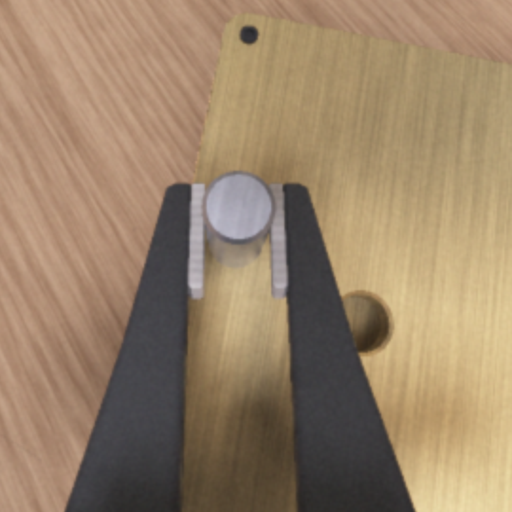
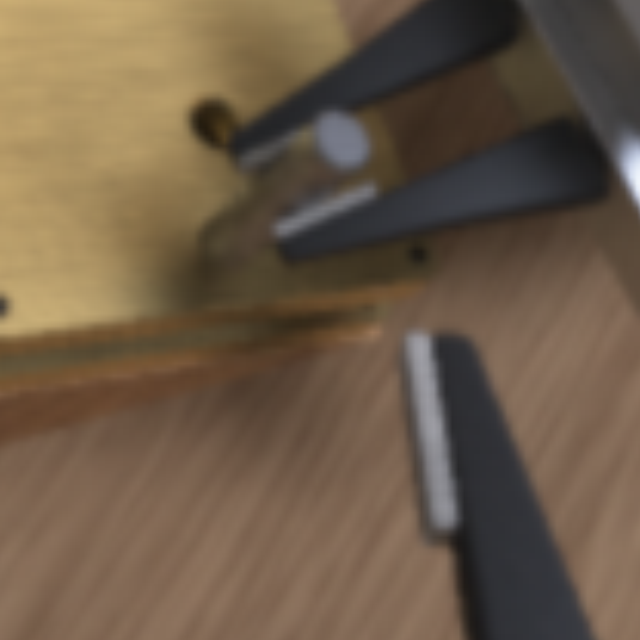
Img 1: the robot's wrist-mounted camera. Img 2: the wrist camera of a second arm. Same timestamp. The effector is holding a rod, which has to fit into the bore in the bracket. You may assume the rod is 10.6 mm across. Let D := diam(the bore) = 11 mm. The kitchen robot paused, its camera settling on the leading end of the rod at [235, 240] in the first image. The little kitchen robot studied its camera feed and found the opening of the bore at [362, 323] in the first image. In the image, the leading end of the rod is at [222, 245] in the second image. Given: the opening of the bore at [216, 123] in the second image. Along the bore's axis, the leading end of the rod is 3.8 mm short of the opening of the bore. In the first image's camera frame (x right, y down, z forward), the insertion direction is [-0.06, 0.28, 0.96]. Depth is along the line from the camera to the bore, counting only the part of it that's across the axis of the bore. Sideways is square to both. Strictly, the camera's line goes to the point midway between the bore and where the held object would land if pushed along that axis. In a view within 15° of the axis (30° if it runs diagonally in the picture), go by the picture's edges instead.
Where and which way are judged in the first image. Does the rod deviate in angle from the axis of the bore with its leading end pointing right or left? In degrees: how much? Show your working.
Leading end at [235, 240]
30 mm back along its center line: [237, 217]
If it were straight, that would be at [248, 216]
The difference has a component of 11.2 px left
At about 6.43 px/mm, that's 11.2 / 6.43 = 1.7 mm
Its back end leans asin(1.7 / 30) = 3° that way, so its leading end points right
=> right, 3°
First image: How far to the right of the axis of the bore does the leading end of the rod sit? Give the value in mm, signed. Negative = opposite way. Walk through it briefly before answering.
Leading end at [235, 240], bore at [362, 323]
Gap along the axis ≈ 3.8 mm
Pushed straight in, it lands at [234, 242]
Its miss has a component of 125.9 px left
Scale that way ≈ 5.09 px/mm
Offset = 125.9 / 5.09 = 24.7 mm
=> -24.7
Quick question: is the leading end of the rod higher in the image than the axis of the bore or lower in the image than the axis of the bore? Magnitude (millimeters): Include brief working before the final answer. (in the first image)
Leading end at [235, 240], bore at [362, 323]
Gap along the axis ≈ 3.8 mm
Pushed straight in, it lands at [234, 242]
Its miss has a component of 79.7 px toward the top of the picture
Scale that way ≈ 5.24 px/mm
Offset = 79.7 / 5.24 = 15.2 mm
=> higher, 15.2 mm
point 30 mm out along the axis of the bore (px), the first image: [405, 318]
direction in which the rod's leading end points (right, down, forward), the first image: [0.00, 0.28, 0.96]
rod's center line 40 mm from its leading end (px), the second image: [341, 141]
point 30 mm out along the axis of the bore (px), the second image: [289, 32]
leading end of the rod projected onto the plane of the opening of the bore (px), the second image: [213, 255]
